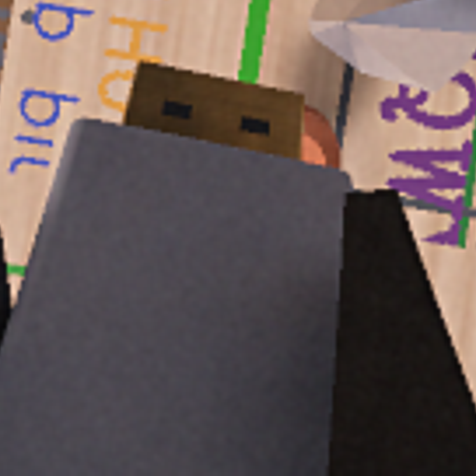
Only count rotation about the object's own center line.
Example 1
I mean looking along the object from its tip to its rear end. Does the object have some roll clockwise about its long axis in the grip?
No
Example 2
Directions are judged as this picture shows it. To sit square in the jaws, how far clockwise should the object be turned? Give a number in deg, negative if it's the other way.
-19
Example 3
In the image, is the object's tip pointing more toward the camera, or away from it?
Away
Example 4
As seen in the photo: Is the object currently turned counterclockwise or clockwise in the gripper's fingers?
Clockwise
